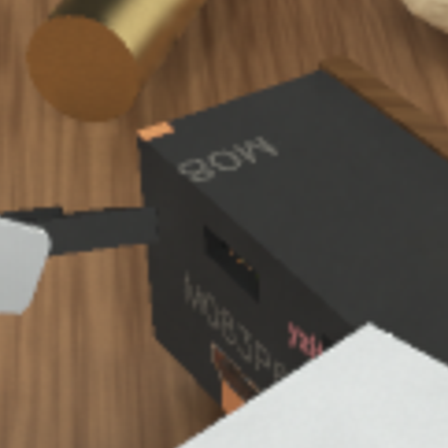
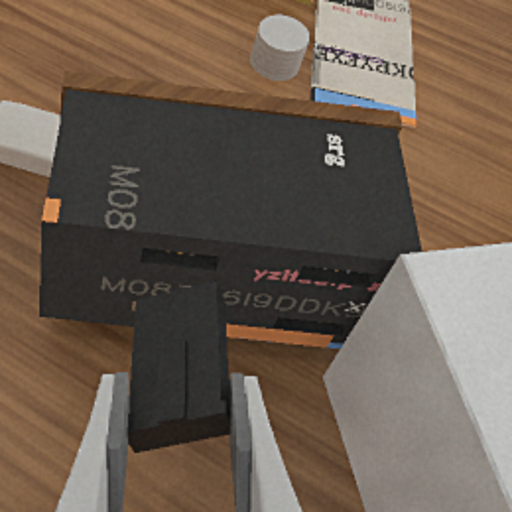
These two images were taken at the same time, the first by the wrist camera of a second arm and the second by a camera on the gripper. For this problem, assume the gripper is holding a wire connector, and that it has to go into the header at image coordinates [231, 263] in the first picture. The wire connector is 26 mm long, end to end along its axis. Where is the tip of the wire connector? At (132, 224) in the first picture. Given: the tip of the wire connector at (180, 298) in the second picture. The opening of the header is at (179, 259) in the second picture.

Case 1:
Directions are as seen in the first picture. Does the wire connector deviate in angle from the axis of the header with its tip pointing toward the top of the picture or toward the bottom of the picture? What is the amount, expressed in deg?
down, 11°

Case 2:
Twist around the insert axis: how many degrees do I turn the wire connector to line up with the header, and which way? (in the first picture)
28°, clockwise

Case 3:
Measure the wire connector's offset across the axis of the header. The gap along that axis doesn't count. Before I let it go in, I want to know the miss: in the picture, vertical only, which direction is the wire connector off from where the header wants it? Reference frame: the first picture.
Up

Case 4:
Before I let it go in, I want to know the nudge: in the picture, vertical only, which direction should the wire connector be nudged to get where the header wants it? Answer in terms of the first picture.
Down

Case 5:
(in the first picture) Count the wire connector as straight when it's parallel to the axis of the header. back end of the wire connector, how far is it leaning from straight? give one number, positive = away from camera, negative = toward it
-8°

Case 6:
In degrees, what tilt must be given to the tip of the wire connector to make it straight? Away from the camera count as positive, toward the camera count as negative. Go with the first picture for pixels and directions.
-8°

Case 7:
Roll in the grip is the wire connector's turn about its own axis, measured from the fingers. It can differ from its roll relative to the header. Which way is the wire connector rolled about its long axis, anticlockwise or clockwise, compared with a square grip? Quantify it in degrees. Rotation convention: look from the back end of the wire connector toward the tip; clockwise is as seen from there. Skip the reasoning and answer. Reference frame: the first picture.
anticlockwise, 20°

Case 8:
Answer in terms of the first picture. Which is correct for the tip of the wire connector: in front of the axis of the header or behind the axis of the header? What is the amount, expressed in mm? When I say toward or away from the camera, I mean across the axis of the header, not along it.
in front, 7 mm

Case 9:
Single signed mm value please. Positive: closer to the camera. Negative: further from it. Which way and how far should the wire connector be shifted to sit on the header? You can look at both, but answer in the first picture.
-7
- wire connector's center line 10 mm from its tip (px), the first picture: (71, 232)
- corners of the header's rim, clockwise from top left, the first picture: (203, 223), (258, 274), (259, 305), (205, 253)
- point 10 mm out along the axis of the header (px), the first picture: (173, 285)
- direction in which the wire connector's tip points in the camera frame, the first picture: [0.86, -0.12, 0.50]
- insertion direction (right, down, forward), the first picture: [0.87, -0.32, 0.38]
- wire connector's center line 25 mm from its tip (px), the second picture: (179, 424)
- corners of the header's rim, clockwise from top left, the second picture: (142, 247), (220, 256), (216, 270), (139, 262)
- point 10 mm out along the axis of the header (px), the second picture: (178, 304)
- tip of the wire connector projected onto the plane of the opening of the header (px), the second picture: (183, 226)
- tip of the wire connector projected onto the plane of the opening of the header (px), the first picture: (223, 191)
